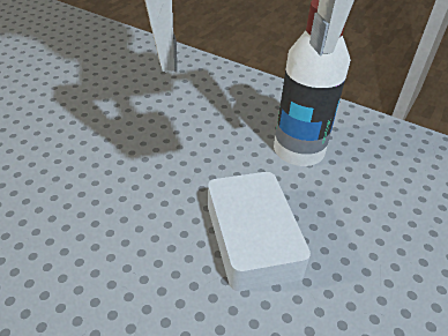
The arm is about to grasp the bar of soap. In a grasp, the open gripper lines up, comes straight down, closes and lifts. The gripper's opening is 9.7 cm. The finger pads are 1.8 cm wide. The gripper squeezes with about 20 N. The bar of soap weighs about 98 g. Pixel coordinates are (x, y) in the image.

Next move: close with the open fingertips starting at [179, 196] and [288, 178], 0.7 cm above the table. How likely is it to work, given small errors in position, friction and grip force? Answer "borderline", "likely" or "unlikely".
borderline
